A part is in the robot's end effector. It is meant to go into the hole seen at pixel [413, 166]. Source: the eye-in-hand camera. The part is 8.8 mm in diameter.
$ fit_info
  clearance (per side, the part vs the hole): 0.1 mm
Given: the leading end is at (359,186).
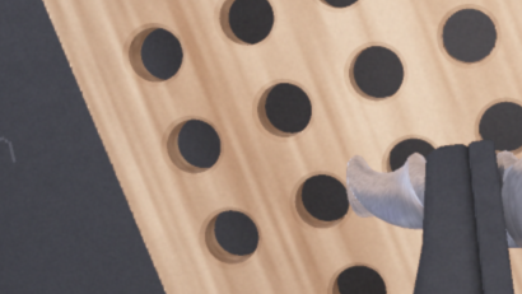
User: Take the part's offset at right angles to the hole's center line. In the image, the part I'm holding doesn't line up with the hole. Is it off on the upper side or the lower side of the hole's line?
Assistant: upper

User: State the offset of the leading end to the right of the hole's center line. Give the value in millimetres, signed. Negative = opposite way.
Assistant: -6.0
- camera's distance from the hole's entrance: 13.3 cm
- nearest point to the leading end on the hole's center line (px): (402,191)

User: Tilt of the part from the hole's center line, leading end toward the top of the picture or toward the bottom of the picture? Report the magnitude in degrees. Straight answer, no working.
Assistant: down, 9.3°

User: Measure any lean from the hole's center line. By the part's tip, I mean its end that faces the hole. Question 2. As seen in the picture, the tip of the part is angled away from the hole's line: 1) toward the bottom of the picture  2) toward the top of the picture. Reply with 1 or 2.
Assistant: 1
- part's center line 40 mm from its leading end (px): (489,197)
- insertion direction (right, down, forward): [0.03, -0.05, 1.00]
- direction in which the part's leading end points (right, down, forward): [-0.41, 0.11, 0.90]

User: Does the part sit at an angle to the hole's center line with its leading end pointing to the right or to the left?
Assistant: left
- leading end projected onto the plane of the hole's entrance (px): (376,162)
